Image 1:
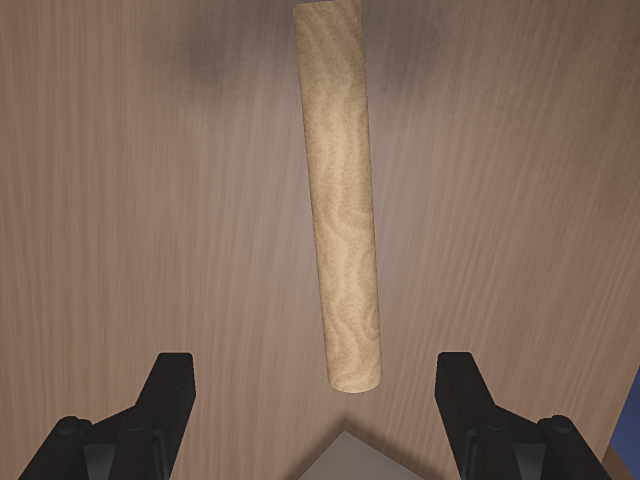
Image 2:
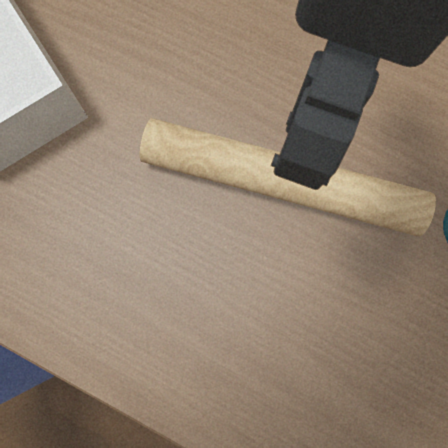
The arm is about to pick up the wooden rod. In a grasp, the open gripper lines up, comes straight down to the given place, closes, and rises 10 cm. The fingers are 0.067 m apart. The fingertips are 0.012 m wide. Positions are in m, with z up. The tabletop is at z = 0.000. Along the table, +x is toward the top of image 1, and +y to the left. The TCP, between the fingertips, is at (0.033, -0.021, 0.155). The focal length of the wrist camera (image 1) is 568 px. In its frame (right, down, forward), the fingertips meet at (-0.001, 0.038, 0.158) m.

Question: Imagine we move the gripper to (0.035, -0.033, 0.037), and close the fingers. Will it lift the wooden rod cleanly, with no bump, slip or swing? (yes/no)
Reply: no

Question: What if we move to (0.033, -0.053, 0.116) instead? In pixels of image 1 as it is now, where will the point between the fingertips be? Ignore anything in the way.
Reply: (409, 309)

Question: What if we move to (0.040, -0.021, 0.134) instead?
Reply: (315, 316)

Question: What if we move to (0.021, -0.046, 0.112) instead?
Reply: (385, 333)

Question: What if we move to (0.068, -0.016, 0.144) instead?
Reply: (298, 244)
